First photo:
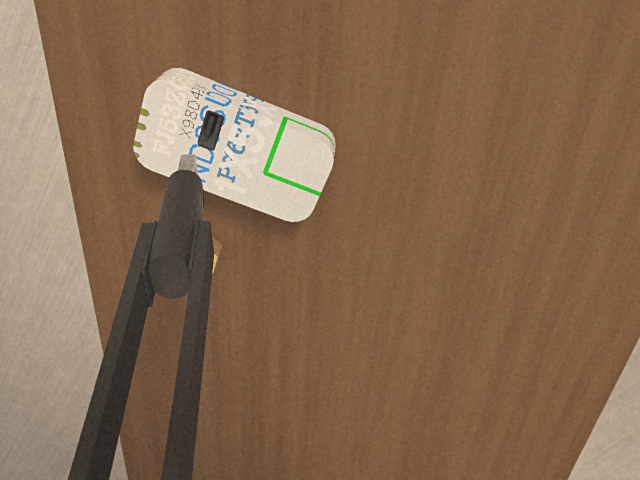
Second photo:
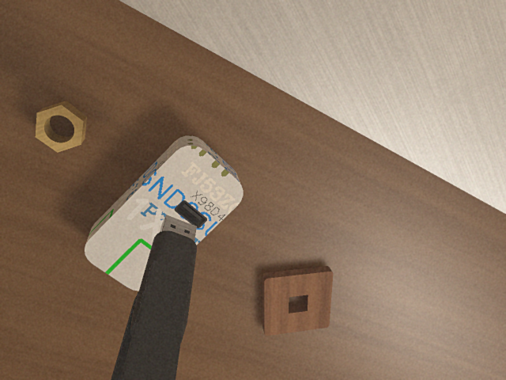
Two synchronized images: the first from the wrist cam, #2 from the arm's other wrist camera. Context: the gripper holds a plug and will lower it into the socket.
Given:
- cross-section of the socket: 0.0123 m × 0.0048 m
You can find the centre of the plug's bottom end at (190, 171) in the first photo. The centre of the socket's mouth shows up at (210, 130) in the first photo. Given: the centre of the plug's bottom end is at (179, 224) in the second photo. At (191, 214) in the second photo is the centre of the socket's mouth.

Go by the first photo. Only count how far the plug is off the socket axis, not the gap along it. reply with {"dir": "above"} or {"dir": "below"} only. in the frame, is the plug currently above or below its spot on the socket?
{"dir": "below"}
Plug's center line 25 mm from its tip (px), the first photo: (182, 215)
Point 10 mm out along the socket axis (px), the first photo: (203, 142)
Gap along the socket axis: 18.4 mm
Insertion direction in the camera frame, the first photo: [0.06, -0.53, 0.85]
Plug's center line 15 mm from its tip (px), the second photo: (174, 249)
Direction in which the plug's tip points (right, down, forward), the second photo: [-0.05, -0.49, 0.87]
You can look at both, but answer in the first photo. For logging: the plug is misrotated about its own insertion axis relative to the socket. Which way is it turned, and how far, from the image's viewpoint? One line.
counterclockwise 20 degrees
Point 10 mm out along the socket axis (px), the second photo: (192, 225)
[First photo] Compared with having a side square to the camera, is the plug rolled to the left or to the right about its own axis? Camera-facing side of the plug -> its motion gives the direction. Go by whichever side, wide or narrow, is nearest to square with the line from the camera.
Left
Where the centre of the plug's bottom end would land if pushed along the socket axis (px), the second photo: (178, 204)
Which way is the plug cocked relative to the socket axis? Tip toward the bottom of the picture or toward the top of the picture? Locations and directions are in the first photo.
Up
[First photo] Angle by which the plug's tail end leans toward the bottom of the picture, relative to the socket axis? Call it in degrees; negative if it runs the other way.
5
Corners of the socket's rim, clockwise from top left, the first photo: (208, 111), (222, 117), (212, 149), (199, 143)
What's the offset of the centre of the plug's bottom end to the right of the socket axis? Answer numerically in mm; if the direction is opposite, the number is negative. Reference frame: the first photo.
-2.6
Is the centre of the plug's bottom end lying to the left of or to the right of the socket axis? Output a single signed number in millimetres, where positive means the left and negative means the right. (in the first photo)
2.6
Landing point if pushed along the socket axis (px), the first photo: (205, 148)
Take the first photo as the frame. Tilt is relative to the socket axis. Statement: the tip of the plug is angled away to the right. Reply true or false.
false
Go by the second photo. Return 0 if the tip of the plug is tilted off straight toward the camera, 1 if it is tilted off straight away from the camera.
0
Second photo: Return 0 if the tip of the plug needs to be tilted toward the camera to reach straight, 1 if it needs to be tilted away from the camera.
1
